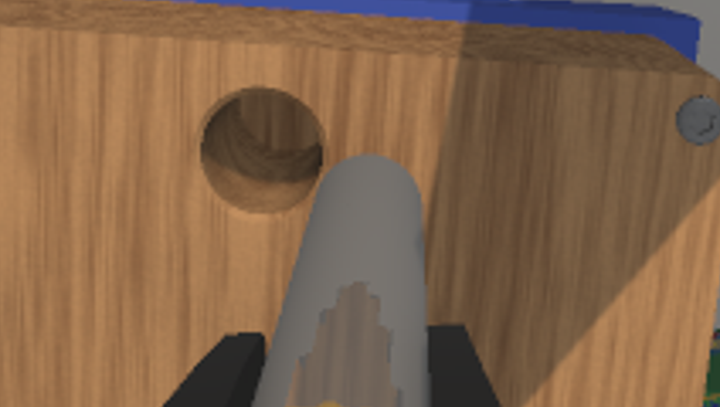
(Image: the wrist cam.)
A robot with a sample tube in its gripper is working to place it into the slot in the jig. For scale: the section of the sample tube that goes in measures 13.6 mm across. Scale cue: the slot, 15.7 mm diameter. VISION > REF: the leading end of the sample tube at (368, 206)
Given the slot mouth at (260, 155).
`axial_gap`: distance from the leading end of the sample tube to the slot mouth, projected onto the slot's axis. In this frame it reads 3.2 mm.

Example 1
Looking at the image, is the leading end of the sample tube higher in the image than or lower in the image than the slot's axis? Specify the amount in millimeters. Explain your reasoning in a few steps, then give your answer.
Tip at (368, 206), slot at (260, 155)
Gap along the axis ≈ 3.2 mm
Pushed straight in, it lands at (369, 200)
Its miss has a component of 45.1 px toward the bottom of the picture
Scale that way ≈ 7.73 px/mm
Offset = 45.1 / 7.73 = 5.8 mm
=> Lower, 5.8 mm
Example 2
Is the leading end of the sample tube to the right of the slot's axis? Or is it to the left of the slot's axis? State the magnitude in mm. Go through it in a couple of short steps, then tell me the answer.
Tip at (368, 206), slot at (260, 155)
Gap along the axis ≈ 3.2 mm
Pushed straight in, it lands at (369, 200)
Its miss has a component of 107.3 px right
Scale that way ≈ 7.81 px/mm
Offset = 107.3 / 7.81 = 13.7 mm
=> Right, 13.7 mm
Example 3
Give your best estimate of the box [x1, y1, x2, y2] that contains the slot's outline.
[199, 93, 322, 215]
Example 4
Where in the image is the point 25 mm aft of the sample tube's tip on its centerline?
(362, 251)
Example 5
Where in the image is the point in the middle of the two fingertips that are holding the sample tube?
(348, 375)
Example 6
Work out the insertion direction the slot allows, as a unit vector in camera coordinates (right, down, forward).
[0.00, -0.32, 0.95]
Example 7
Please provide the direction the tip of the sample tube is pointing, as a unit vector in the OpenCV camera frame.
[0.01, -0.31, 0.95]
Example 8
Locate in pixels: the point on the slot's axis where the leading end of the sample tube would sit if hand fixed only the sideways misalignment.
(258, 160)
